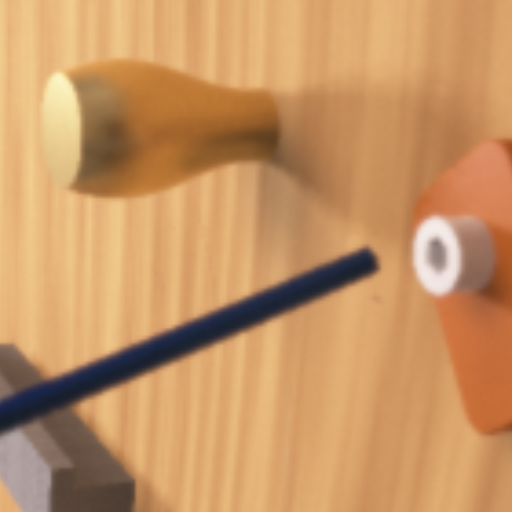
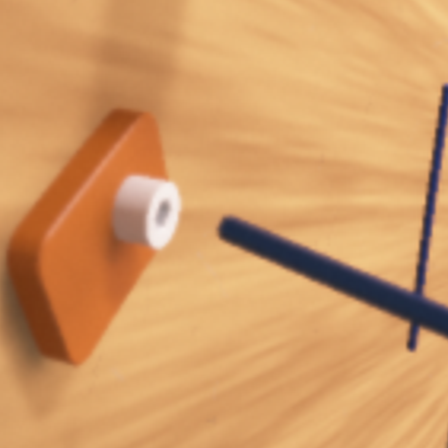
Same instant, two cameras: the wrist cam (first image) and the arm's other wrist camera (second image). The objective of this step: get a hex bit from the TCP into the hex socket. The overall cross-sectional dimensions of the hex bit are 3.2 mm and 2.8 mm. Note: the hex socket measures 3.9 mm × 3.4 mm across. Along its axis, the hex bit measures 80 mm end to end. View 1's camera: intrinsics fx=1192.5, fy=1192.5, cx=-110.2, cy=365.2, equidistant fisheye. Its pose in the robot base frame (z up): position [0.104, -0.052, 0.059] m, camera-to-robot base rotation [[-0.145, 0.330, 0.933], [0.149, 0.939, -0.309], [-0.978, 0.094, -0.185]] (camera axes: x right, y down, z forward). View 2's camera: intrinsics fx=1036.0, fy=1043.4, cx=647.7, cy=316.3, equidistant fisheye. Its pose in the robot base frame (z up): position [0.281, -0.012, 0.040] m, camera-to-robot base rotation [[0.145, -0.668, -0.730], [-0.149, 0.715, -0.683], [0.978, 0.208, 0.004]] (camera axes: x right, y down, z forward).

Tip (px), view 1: (371, 260)
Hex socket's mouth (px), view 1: (436, 256)
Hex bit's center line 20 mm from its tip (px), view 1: (211, 329)
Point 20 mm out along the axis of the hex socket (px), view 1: (273, 267)
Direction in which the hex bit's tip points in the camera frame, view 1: [0.91, -0.36, 0.21]
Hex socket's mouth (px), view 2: (163, 215)
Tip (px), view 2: (224, 226)
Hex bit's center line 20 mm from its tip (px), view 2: (361, 286)
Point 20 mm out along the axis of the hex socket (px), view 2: (315, 247)
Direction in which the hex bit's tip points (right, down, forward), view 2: [-0.91, -0.35, 0.22]
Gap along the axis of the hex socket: 8.3 mm
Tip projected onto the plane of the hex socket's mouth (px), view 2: (163, 213)
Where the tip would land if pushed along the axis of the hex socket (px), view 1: (435, 256)

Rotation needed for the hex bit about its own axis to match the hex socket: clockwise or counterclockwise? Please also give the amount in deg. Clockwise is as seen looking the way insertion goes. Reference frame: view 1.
Unclear from this view: somewhere between 11.0° clockwise and 19.0° counterclockwise. I'd look again from closer, or from another side.

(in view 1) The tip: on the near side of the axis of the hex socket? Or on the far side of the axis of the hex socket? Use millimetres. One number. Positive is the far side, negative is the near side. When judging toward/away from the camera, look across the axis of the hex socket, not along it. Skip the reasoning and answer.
0.2

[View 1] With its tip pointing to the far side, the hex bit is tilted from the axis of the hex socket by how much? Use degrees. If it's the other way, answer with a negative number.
2.8

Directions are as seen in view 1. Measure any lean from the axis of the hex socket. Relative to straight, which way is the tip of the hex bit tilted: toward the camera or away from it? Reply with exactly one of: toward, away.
away

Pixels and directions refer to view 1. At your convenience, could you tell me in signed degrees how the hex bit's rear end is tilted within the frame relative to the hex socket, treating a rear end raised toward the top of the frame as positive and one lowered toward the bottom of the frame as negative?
-15.4°

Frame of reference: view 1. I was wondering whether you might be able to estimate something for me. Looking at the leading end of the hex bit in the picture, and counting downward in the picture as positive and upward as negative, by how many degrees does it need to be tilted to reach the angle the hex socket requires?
+15.4°

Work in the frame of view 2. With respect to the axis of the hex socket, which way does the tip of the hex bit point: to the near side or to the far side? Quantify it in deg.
12.8° to the far side

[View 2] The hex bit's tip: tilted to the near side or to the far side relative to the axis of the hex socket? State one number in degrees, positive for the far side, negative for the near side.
12.8
